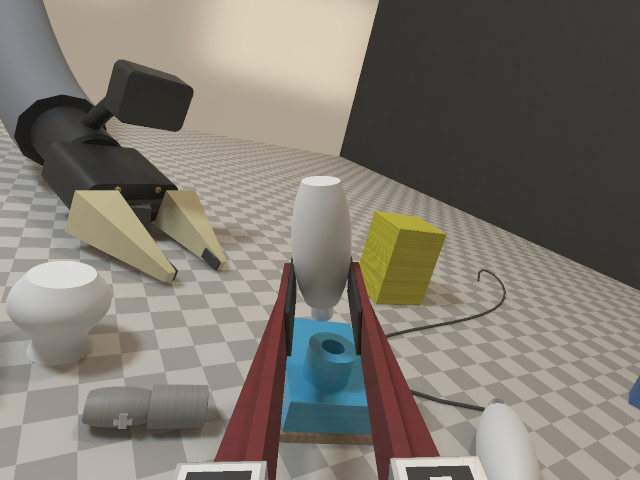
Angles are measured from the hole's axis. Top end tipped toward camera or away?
toward
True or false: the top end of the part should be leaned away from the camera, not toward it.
True
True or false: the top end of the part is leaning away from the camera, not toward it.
False
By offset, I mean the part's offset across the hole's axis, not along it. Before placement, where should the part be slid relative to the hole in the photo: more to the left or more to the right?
It should be slid more to the right.
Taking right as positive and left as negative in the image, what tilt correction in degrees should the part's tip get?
-13°
